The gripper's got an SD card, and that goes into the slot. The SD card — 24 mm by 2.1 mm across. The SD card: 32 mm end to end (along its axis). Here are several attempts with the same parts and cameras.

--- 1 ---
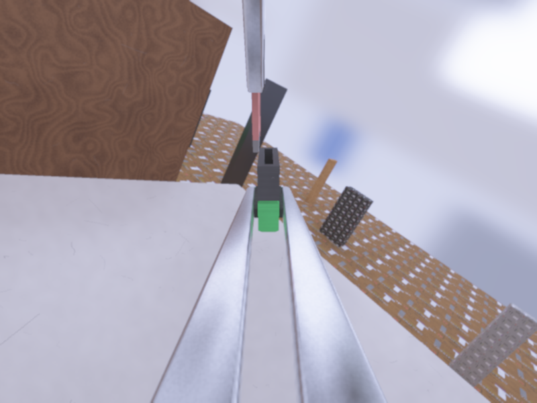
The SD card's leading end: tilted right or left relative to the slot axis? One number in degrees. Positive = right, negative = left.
0.0
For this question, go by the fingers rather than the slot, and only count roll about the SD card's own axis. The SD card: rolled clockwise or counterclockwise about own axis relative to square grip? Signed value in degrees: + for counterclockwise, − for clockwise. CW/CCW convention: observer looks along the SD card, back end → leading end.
0.0
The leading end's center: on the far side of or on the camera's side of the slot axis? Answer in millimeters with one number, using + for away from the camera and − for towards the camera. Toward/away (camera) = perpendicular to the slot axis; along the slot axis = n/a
-3
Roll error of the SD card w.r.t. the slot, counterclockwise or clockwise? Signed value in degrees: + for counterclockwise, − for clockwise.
0.0
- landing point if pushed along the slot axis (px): (257, 157)
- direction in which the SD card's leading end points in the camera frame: [0.00, 0.83, 0.55]

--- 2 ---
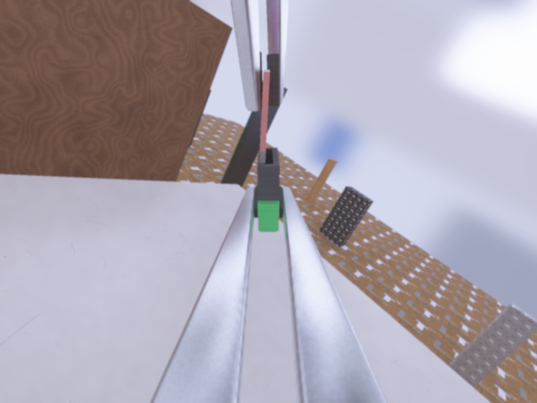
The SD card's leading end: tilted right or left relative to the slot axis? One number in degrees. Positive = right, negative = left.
-3.1
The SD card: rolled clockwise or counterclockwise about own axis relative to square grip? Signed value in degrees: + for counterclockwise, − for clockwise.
24.8
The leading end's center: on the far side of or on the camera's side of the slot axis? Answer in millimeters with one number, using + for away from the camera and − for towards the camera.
-1
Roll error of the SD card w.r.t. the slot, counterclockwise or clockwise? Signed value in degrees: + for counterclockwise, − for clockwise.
1.1
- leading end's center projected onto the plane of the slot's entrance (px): (262, 156)
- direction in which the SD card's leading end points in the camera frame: [-0.05, 0.92, 0.39]

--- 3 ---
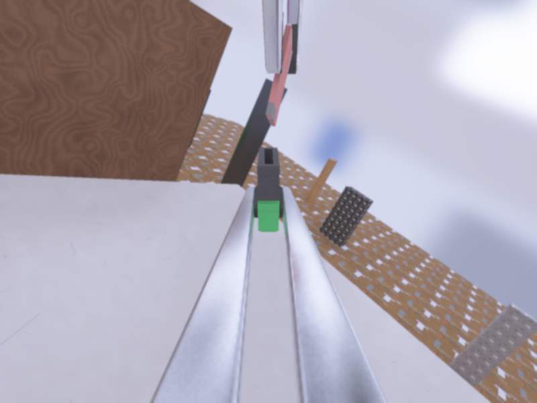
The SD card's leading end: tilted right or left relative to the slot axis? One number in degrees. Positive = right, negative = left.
-12.9
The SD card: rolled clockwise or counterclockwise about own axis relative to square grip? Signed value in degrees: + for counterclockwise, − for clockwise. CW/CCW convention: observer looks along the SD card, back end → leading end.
6.7
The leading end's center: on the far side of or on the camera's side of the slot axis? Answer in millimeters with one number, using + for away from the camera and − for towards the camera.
2
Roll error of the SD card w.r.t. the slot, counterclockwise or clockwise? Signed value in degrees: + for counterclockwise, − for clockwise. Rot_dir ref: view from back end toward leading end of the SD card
-7.1
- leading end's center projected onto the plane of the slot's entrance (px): (270, 154)
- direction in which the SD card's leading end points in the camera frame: [-0.22, 0.97, 0.11]

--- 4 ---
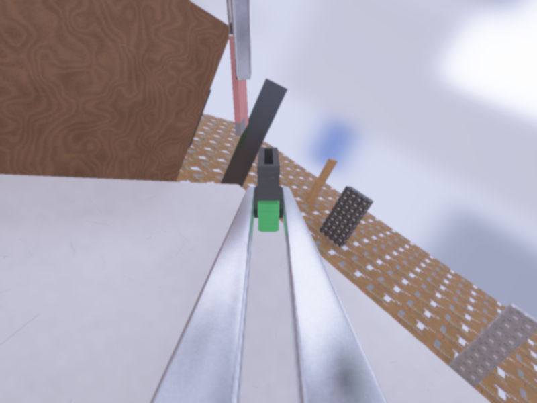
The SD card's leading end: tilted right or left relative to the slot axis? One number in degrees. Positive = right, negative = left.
1.2
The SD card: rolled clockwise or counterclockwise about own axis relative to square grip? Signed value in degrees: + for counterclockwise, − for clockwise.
-11.3
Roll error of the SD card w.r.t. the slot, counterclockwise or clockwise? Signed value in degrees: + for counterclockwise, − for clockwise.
-2.7
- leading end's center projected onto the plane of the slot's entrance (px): (243, 155)
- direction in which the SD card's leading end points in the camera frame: [0.02, 0.90, 0.43]

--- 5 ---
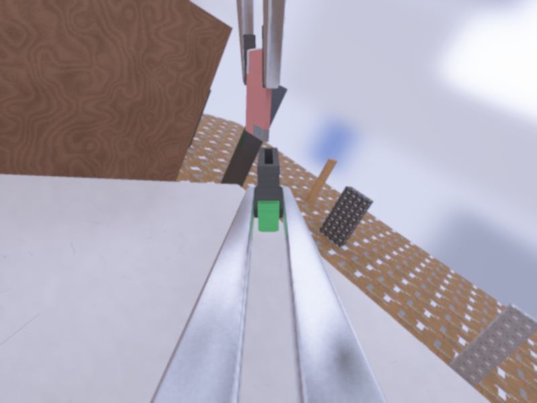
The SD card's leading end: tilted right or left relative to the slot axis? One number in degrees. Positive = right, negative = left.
-3.1
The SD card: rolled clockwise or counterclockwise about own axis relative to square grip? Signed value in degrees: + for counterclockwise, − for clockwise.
2.6
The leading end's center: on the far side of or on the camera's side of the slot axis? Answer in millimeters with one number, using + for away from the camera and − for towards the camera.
3
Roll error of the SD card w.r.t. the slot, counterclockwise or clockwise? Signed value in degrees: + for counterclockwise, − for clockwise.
20.6
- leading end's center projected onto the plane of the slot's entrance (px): (256, 154)
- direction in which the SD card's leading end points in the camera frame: [-0.05, 0.92, 0.40]

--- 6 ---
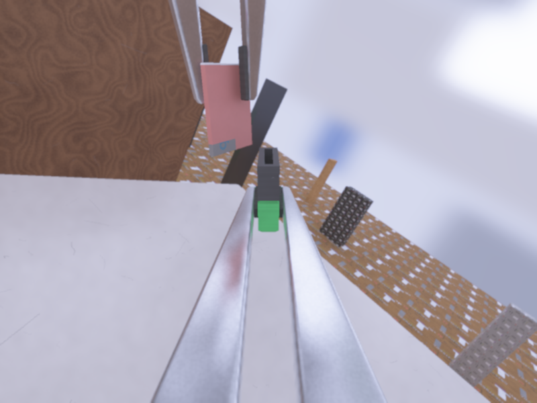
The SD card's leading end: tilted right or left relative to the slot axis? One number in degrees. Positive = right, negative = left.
1.1
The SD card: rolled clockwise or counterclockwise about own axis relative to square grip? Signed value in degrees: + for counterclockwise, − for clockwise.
26.1
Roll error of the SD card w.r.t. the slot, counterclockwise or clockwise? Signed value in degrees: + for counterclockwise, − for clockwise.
-33.8
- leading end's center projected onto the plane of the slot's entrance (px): (232, 156)
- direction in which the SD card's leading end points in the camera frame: [0.02, 0.92, 0.40]

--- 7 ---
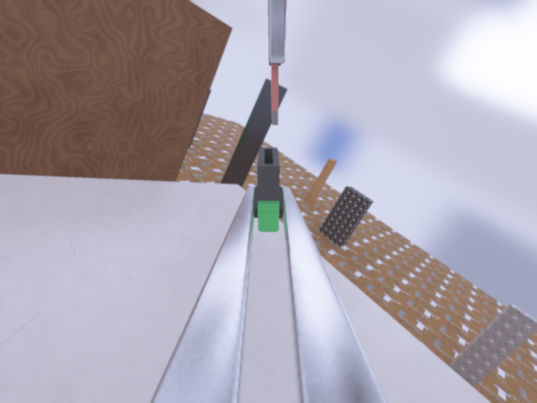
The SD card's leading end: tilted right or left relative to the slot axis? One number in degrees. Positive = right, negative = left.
0.5
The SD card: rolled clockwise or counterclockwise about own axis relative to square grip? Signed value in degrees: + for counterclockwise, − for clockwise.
0.0
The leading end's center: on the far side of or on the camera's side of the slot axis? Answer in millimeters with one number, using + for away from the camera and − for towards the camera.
-5
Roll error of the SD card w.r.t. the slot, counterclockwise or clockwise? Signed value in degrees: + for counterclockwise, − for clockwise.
0.0
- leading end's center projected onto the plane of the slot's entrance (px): (274, 159)
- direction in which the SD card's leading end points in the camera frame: [0.01, 0.91, 0.41]

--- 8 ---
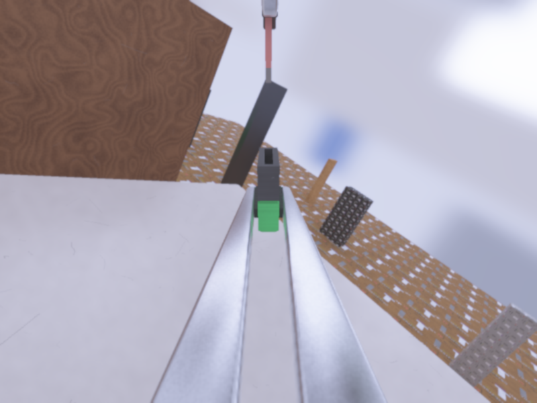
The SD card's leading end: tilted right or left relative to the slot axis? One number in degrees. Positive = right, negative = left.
0.0
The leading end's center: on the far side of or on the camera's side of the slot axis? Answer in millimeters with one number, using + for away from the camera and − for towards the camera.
0
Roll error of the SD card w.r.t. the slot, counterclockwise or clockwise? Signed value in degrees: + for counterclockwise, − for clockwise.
0.0
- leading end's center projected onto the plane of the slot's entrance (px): (268, 155)
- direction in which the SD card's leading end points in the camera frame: [0.00, 0.92, 0.40]
